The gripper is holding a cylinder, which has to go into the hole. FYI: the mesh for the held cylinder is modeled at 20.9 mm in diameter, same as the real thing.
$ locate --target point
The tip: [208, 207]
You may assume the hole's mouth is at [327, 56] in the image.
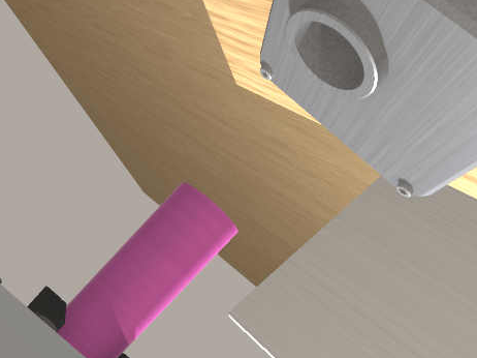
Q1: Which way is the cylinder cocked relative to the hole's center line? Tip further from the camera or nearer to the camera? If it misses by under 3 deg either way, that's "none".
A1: none
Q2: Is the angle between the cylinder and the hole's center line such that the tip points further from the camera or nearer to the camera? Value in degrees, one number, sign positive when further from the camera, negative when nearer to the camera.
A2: -1
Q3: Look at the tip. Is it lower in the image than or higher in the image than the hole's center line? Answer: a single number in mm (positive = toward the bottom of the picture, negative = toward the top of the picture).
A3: 8.0
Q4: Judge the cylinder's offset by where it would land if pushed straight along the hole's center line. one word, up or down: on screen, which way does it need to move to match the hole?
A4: up
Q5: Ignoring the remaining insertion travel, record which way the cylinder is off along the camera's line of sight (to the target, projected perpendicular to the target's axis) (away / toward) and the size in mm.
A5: Away, 12.9 mm
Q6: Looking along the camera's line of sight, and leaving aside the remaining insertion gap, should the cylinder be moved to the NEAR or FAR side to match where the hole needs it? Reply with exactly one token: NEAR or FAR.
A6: NEAR
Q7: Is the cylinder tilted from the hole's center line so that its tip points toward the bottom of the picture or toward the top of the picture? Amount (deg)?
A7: 4 deg up
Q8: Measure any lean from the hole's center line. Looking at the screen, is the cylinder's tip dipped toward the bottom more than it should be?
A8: No
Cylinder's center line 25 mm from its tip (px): [147, 272]
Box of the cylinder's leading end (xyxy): [181, 182, 237, 232]
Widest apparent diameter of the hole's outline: 86 px
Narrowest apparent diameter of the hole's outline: 47 px
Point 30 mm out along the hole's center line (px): [238, 140]
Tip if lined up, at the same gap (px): [195, 179]
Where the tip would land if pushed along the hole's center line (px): [330, 95]
